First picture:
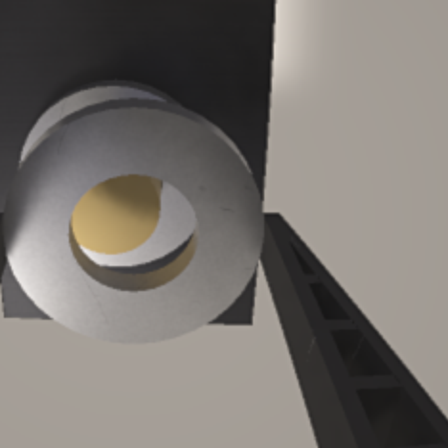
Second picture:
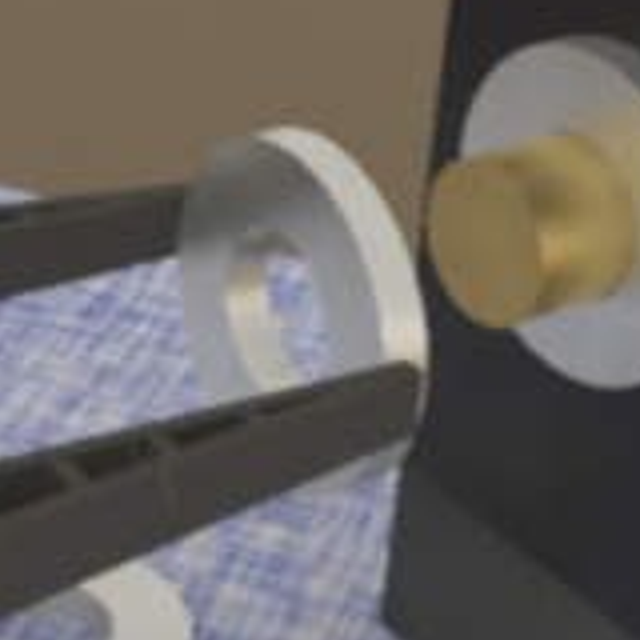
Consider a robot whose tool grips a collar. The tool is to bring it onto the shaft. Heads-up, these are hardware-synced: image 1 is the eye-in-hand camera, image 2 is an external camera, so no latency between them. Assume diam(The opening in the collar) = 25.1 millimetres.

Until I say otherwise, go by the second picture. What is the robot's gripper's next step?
Tilt the collar's tail end 3° towards the camera, pivoting on its leading end. Shift the collar 2.0 mm up in the image and 10.5 mm towards the camera. Then push it straight on.
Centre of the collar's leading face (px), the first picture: (133, 219)
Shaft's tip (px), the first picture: (108, 208)
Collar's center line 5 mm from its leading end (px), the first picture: (133, 230)
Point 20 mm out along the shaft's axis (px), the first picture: (100, 246)
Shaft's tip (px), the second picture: (483, 242)
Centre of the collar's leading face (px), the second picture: (317, 306)
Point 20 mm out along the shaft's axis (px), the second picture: (374, 274)
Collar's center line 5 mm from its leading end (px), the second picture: (288, 313)
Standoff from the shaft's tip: 23.2 mm
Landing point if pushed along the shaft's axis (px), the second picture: (443, 269)
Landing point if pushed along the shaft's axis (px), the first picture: (139, 178)
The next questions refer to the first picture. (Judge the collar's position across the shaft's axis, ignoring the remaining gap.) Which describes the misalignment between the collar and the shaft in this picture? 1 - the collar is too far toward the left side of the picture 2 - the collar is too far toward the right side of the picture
2
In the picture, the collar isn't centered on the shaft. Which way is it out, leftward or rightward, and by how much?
Rightward, 5.8 mm
